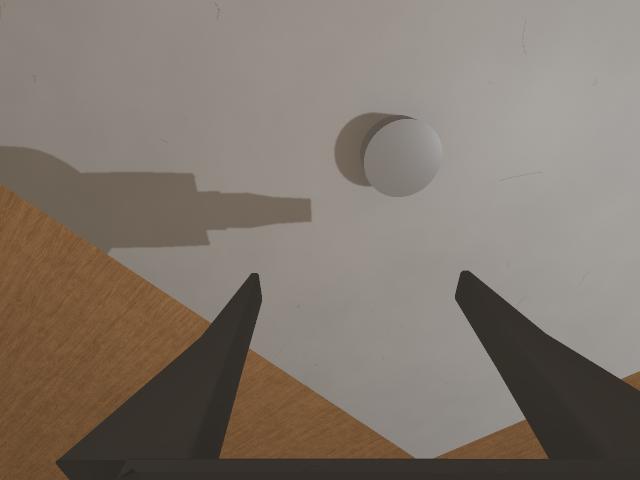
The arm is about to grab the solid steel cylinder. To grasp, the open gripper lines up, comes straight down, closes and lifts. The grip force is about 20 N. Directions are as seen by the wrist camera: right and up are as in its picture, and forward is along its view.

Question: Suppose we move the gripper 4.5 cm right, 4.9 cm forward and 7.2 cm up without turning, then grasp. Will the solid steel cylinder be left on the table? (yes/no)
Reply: no

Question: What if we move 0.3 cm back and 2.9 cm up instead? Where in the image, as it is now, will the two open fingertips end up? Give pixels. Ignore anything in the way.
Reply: [259, 220] and [460, 217]

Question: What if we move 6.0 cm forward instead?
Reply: [279, 271] and [414, 270]
